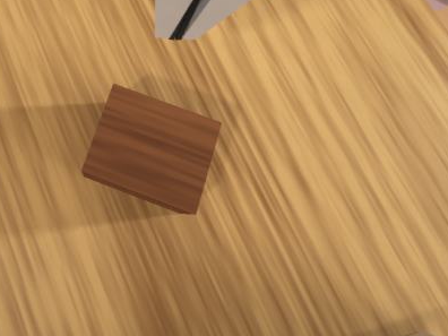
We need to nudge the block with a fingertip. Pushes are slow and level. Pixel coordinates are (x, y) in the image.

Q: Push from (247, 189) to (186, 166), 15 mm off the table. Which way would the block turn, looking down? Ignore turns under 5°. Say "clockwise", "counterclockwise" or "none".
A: none
